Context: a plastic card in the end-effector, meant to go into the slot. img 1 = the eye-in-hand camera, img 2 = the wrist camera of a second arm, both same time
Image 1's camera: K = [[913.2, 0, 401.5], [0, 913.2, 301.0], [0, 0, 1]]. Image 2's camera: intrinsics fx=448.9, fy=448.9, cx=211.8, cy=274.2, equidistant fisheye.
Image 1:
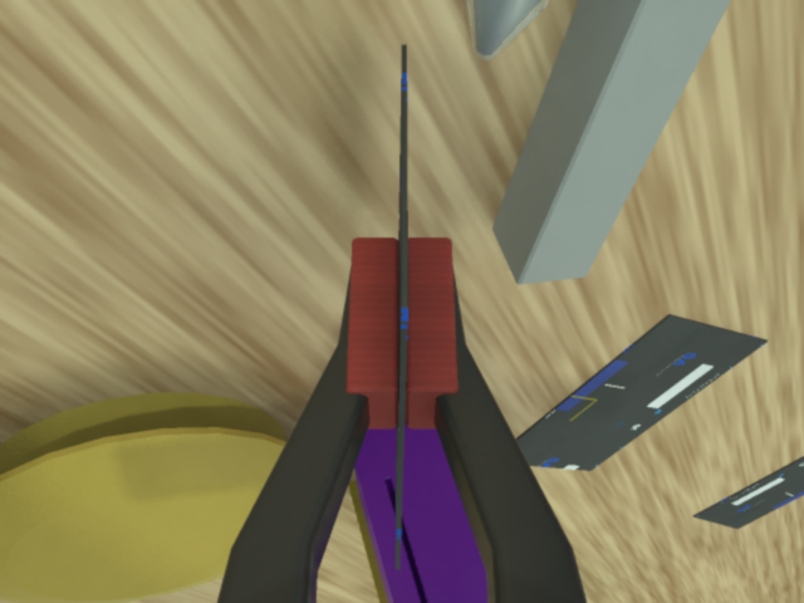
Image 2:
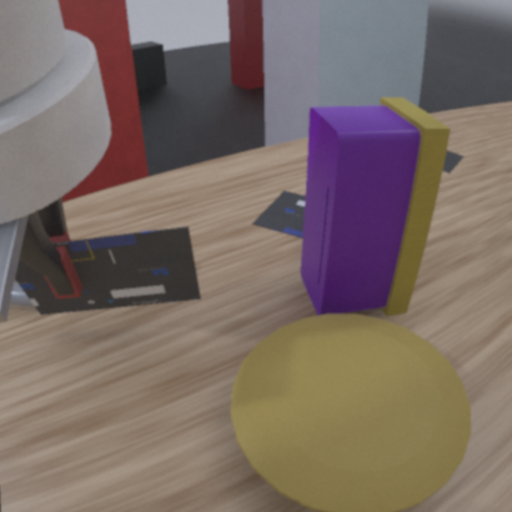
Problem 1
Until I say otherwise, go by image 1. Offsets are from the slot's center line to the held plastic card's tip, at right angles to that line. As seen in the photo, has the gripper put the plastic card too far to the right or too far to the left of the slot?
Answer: It has put it too far to the left.
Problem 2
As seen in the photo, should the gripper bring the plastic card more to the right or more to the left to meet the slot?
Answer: It should bring it more to the right.
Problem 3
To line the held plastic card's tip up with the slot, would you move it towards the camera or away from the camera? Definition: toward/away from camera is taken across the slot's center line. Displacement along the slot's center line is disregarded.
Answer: Towards
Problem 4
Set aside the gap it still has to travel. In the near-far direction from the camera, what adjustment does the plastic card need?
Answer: Move it nearer the camera.
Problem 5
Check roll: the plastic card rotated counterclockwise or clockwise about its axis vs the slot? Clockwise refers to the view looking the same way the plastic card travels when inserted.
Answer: Clockwise
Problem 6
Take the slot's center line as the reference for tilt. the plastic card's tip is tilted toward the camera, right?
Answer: yes
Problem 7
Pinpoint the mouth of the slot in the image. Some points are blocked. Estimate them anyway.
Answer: (414, 569)
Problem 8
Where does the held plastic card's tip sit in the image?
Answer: (398, 450)
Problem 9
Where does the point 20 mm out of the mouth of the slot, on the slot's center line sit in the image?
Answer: (412, 542)
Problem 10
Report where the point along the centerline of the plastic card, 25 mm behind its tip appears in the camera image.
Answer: (399, 388)
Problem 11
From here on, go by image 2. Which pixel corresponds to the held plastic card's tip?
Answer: (195, 266)
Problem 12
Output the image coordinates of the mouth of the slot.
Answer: (323, 240)
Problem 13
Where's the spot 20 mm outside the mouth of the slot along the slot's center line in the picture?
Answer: (281, 244)
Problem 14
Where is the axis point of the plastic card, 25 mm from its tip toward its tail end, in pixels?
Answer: (141, 272)
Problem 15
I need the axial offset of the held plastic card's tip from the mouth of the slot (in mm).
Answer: 60
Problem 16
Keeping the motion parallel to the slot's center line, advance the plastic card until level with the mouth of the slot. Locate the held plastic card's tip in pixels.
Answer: (322, 251)
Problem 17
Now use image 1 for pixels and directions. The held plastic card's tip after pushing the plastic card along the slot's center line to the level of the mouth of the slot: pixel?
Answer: (407, 547)
